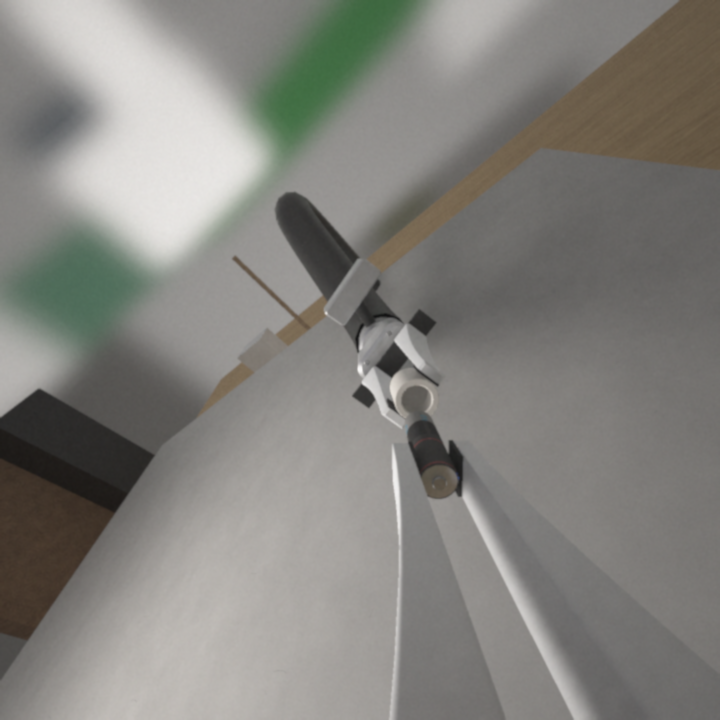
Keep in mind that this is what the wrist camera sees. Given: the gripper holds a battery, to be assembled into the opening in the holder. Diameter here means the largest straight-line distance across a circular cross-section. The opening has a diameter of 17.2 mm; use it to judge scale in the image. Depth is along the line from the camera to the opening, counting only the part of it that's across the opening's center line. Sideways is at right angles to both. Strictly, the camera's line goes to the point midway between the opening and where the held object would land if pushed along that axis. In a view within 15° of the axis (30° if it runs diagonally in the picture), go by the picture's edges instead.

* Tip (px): (418, 423)
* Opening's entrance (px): (417, 400)
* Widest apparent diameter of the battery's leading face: 29 px
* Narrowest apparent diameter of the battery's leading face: 26 px
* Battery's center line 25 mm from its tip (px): (426, 447)
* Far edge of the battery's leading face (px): (424, 435)
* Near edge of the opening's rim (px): (410, 387)
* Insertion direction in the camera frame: [-0.01, -0.19, 0.98]
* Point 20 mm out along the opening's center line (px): (423, 412)
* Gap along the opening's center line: 26.0 mm

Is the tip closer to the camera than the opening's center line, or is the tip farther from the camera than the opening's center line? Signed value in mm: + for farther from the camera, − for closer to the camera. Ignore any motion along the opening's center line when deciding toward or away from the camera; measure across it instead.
1.8

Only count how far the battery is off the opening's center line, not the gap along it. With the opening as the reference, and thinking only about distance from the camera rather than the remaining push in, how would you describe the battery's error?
Further from the camera than the target

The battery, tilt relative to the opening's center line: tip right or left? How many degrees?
3° right
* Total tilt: 3°
